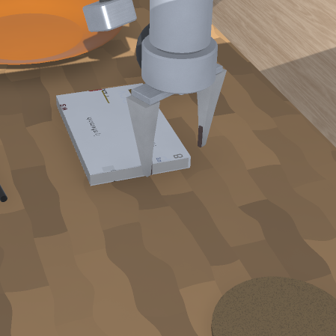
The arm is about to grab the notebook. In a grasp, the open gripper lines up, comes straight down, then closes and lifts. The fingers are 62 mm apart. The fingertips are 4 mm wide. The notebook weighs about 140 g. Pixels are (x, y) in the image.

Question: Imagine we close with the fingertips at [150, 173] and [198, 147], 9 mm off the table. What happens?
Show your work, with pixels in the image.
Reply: Way in: clear.
The fingers overlap it by 4 mm from their tips.
They meet a corner or a slope.
That's too steep for friction to hold.
Answer: It slips out as the fingers close.
